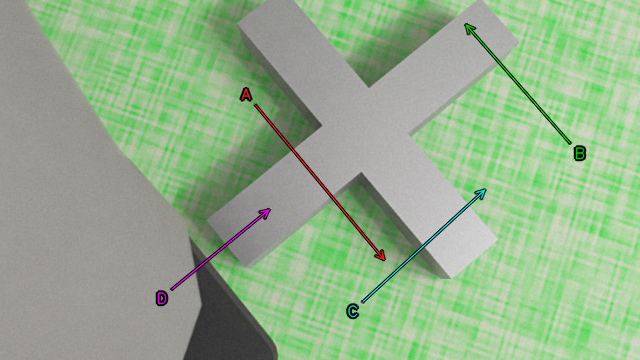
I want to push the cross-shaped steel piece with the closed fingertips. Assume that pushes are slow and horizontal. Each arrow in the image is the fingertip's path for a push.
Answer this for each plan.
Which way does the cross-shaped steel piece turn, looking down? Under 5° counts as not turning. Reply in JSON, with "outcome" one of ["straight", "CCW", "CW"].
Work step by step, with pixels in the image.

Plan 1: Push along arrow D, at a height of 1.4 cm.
Center of mass: (363, 136)
Path: (171, 289) to (268, 210)
Looking along the push, its line passes 0.1 cm left of the center of mass.
That leaves almost no lever to turn it.
Answer: {"outcome": "straight"}
